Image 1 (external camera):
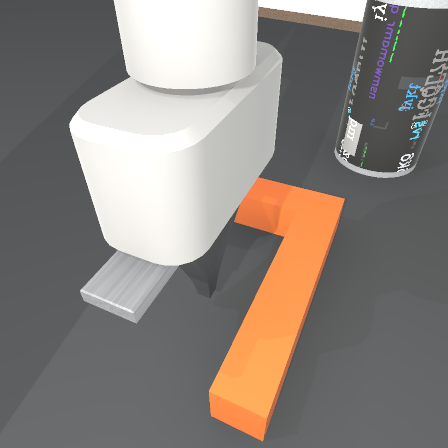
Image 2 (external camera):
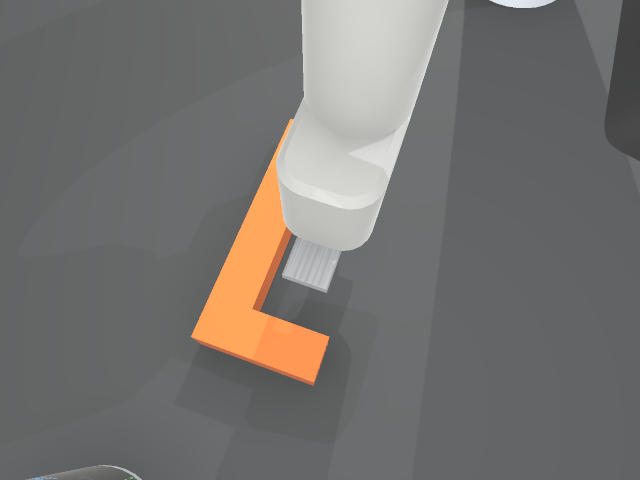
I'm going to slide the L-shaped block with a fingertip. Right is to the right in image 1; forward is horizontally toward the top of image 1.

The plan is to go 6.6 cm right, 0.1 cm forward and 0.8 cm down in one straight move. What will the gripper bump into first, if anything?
The L-shaped block
